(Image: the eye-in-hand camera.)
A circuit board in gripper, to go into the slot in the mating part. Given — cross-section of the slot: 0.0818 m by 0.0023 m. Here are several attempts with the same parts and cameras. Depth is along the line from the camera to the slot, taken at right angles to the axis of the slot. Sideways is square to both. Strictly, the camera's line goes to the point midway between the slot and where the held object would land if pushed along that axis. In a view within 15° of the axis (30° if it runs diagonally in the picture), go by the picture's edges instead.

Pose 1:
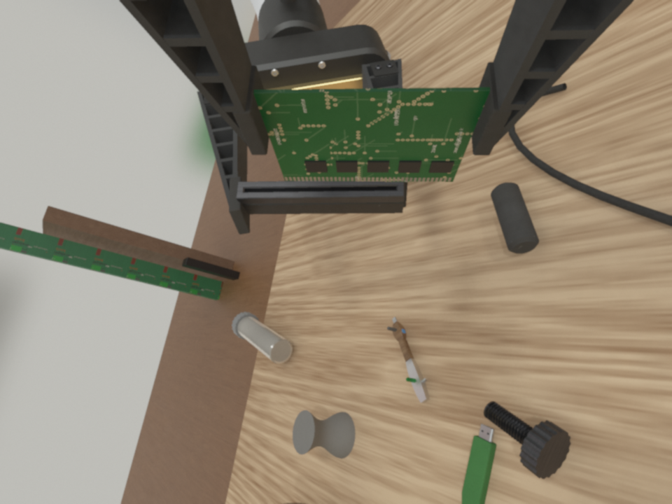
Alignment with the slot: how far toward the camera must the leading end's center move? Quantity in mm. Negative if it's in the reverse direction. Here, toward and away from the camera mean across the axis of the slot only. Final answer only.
-9.0
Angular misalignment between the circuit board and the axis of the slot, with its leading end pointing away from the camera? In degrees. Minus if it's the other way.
-1
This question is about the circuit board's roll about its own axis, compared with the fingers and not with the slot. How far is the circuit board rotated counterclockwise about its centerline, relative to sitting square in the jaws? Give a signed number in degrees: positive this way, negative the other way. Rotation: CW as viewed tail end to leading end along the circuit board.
0
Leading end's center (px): (367, 180)

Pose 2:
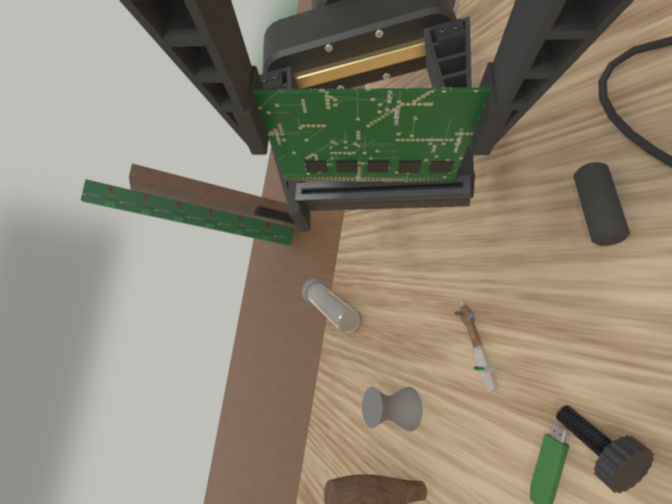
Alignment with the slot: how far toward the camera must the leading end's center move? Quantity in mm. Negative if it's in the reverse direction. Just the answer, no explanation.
+2.4
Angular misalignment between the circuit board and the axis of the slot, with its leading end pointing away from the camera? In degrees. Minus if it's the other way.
-3
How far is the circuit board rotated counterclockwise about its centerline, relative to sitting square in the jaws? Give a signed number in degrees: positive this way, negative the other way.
0
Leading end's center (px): (367, 180)

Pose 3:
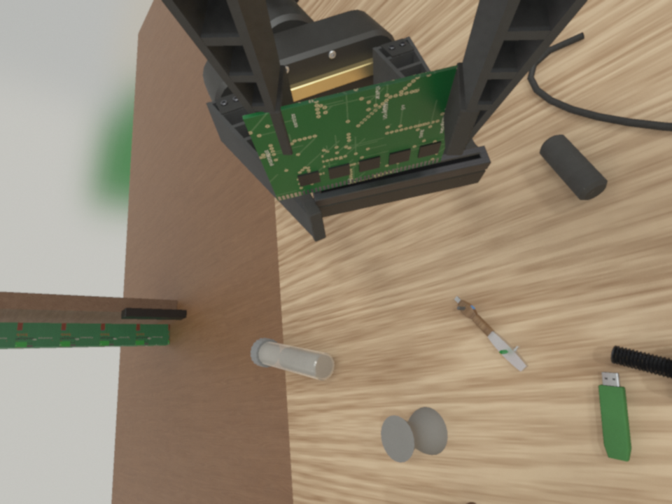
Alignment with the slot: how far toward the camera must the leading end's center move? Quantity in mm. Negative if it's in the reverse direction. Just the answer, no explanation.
-8.8
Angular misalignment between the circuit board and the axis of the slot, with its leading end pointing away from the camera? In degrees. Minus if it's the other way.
-1
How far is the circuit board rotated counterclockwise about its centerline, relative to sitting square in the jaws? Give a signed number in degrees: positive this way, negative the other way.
+16
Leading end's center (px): (359, 180)
